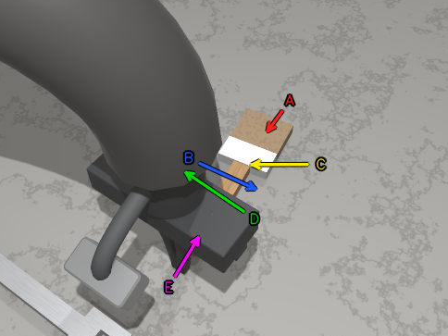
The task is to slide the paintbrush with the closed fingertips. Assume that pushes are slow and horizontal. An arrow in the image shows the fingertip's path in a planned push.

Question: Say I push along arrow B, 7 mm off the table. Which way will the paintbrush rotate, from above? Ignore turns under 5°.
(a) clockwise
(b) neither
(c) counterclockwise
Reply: c

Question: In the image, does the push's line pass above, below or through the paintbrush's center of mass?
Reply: Below it

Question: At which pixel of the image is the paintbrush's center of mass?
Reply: [242, 164]

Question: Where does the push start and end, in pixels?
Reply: From [199, 163] to [255, 188]
